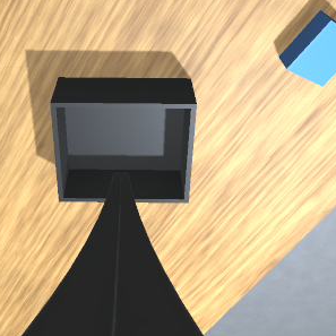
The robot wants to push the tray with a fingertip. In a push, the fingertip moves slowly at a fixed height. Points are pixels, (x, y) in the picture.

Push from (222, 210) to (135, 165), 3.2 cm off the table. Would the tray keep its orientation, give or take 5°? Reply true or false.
false
